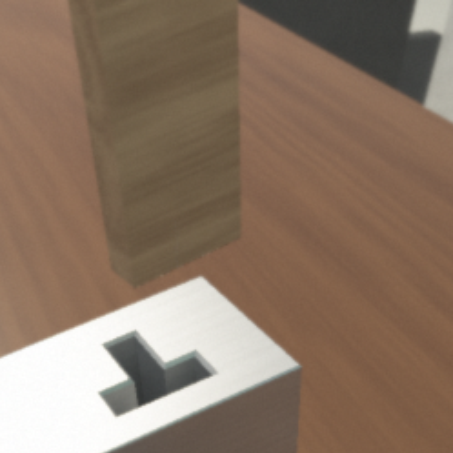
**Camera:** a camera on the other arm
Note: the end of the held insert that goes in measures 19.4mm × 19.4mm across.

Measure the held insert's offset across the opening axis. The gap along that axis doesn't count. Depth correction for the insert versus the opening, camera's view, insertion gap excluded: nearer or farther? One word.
farther
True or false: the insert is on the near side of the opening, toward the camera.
True
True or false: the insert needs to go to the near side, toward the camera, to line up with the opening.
False
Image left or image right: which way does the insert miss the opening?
Image right
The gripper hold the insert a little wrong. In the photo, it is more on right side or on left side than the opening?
Right side
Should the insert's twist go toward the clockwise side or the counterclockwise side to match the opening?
clockwise
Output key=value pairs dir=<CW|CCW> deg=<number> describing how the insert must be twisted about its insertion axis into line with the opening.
dir=CW deg=6
